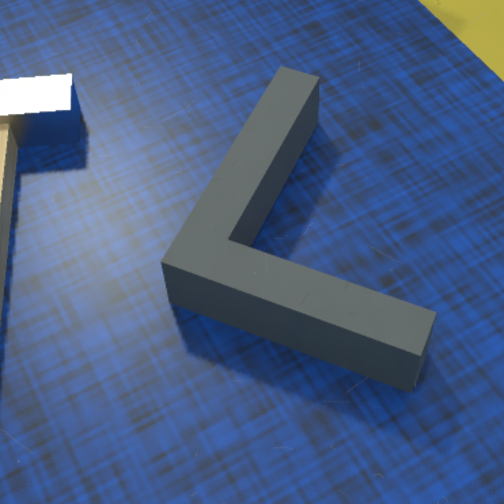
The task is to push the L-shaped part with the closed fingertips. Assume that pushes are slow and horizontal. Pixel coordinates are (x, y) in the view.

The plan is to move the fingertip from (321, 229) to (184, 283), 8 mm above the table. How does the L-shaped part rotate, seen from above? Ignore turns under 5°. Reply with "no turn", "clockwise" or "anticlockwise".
clockwise
